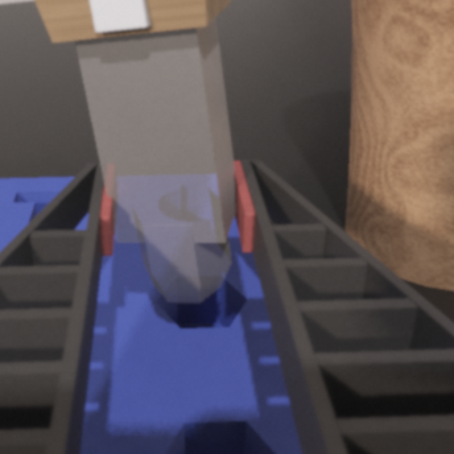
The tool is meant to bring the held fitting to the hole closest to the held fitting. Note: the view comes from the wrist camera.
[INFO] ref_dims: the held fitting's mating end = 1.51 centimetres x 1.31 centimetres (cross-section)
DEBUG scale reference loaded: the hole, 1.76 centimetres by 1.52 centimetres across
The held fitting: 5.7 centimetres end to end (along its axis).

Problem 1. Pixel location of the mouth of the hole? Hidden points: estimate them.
[201, 300]

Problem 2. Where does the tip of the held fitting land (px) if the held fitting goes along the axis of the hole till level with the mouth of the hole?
[190, 340]

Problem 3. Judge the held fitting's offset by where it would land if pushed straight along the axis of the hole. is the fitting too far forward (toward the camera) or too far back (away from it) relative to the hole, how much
too far forward, 10.9 mm

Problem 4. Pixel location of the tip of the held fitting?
[190, 286]

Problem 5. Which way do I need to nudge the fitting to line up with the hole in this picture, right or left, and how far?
Right, 2.1 mm

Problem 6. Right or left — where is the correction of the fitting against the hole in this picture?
Right

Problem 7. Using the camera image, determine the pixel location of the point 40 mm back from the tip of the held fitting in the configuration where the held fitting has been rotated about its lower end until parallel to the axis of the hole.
[191, 54]

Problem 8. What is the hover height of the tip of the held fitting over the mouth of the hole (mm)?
11.7 mm

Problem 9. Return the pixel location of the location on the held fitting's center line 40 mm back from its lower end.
[151, 51]

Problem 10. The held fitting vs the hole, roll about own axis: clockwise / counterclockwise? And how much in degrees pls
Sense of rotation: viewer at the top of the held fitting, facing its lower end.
Clockwise, 16 degrees

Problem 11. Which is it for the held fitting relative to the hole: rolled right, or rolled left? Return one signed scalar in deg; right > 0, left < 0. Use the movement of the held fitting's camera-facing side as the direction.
-16

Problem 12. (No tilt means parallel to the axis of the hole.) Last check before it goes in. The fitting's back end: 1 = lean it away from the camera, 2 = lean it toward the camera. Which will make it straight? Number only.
2

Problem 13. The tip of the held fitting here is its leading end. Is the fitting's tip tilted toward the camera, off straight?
Yes.

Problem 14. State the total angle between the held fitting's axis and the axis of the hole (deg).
9 degrees

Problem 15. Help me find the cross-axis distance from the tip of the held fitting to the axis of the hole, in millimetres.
11.1 mm
